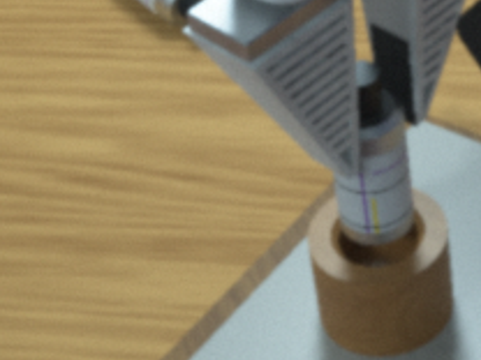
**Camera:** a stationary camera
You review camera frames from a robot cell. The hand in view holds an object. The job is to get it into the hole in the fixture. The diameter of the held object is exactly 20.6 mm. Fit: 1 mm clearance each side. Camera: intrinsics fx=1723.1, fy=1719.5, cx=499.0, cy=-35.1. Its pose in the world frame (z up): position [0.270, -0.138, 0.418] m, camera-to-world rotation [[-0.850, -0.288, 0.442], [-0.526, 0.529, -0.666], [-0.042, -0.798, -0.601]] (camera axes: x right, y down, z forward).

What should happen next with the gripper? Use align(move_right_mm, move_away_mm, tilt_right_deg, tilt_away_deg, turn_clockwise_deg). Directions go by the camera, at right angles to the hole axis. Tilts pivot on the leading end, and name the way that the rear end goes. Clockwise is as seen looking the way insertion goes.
align(-0.3, 0.4, 0, 0, 0)
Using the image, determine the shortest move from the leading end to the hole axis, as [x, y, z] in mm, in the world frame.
[0.5, -0.1, 0.0]
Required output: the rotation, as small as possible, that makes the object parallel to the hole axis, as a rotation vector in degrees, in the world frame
[0, 0, 0]
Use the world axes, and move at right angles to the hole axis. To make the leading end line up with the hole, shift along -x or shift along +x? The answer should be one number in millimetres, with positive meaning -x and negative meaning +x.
0
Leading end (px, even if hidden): x=377, y=222
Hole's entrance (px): x=377, y=232
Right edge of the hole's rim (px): x=418, y=226
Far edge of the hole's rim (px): x=374, y=203
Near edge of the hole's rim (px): x=381, y=261
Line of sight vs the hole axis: 45°
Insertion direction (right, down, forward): [0.04, 0.80, 0.60]
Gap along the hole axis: 4 mm
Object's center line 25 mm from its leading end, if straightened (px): x=369, y=156
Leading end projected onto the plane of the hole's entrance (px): x=379, y=232
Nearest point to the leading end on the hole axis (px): x=376, y=221
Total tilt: 0°
